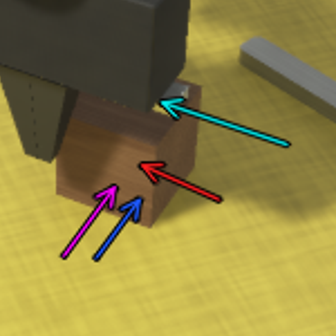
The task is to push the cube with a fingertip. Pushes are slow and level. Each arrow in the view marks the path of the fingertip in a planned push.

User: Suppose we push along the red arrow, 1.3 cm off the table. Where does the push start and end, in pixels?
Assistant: From (219, 199) to (142, 165)

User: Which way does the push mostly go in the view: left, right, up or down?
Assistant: left

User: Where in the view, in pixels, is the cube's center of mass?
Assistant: (128, 140)

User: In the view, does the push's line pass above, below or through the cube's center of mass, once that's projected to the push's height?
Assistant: Through it

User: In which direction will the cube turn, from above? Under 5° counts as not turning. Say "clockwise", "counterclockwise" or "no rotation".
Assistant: no rotation
